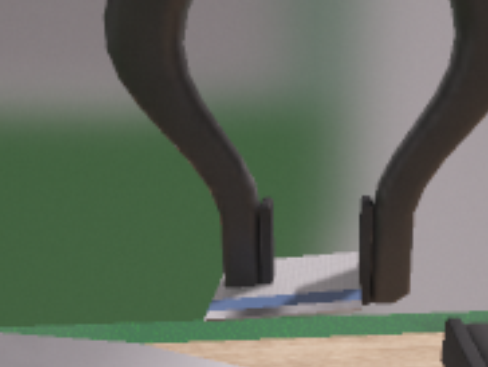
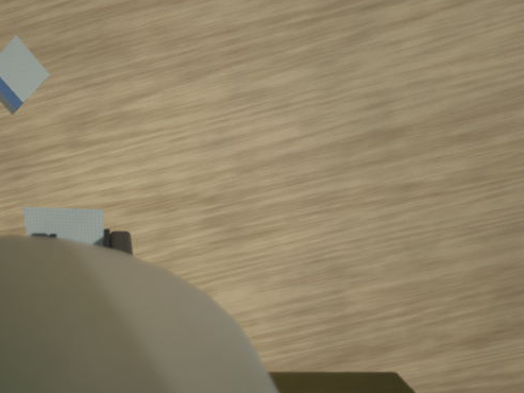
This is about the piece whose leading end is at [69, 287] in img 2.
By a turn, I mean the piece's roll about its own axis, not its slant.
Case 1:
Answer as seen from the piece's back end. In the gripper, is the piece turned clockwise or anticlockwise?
clockwise
